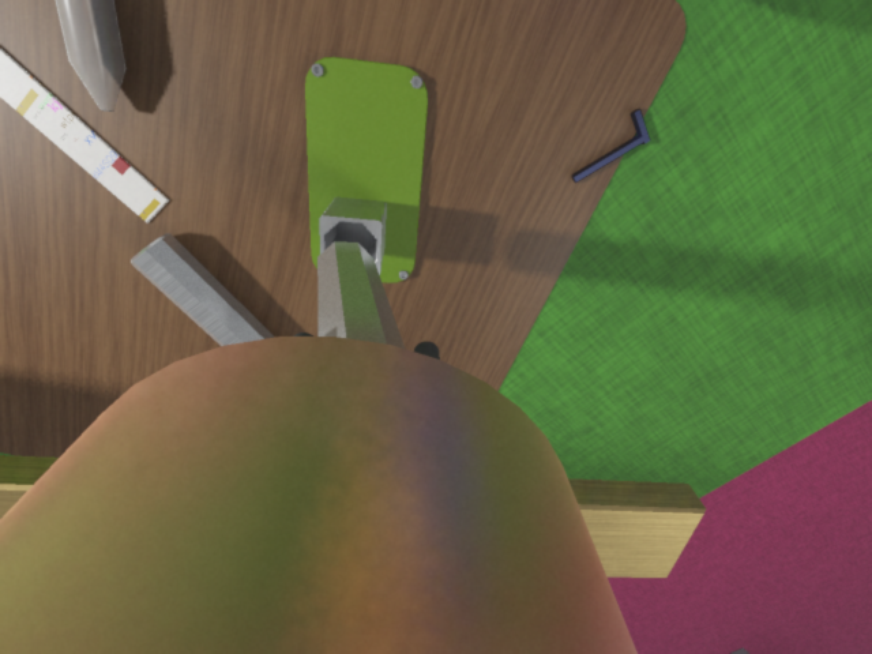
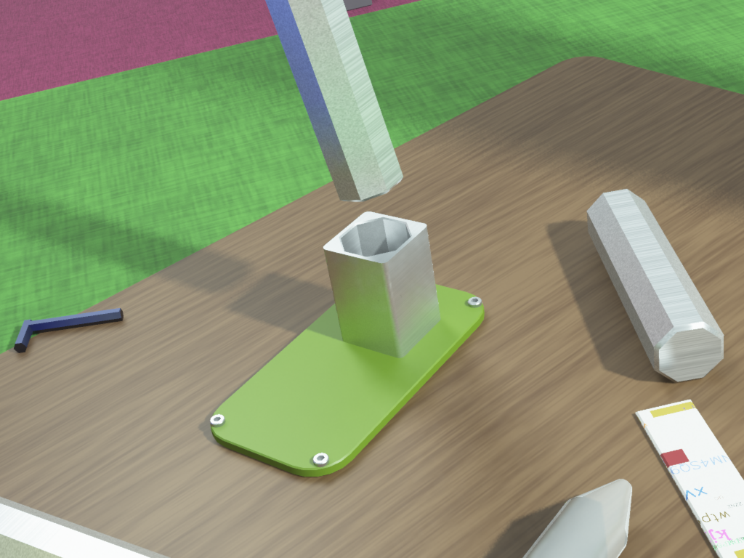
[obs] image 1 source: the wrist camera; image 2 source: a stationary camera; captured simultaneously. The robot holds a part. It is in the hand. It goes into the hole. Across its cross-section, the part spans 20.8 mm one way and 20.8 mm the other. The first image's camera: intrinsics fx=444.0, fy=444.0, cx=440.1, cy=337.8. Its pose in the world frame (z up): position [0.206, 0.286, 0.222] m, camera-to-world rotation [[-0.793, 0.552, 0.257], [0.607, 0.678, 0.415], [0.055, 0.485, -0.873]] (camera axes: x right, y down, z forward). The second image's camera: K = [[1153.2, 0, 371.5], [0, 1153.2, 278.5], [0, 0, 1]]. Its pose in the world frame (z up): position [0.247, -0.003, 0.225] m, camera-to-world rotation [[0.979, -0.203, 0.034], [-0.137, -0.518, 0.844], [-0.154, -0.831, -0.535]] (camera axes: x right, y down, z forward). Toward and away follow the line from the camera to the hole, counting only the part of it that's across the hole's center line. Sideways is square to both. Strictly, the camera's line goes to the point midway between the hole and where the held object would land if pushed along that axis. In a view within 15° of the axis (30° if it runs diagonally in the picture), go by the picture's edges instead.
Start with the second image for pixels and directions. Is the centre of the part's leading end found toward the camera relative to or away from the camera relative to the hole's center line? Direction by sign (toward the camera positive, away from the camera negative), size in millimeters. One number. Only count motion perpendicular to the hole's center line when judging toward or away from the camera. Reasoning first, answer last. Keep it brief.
The second image: tip at (371, 186), hole at (375, 236)
The first image: tip at (345, 267), hole at (350, 248)
Let g be the gap along the axis, d the offset away from the second image's camera, and s the offset to the right in the second image
s ≈ 1.5 mm
In the second image it looks 15.4 mm out along the axis: 0.86 g + 0.5 d = 15.4
In the first image it looks 1.0 mm across the axis (right is positive): 0.87 d - 0.5 s = 1.0
Solving: g = 16.7 mm, d = 2.0 mm
So: -2.0

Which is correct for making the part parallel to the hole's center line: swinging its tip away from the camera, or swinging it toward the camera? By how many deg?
away, 6 deg

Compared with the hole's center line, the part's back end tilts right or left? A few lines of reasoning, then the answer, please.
Tip at (371, 186)
50 mm back along its center line: (317, 37)
If it were straight, that would be at (344, 35)
The difference has a component of 26.9 px left
At about 3.44 px/mm, that's 26.9 / 3.44 = 7.8 mm
Its back end leans asin(7.8 / 50) = 9° that way, so its tip points right
So: left
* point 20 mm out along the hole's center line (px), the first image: (344, 264)
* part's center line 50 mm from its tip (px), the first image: (355, 324)
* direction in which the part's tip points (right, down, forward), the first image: [-0.24, -0.47, 0.85]
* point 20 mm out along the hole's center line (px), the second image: (365, 181)
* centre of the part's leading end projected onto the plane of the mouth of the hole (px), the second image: (379, 232)
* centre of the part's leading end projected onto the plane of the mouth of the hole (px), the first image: (351, 254)
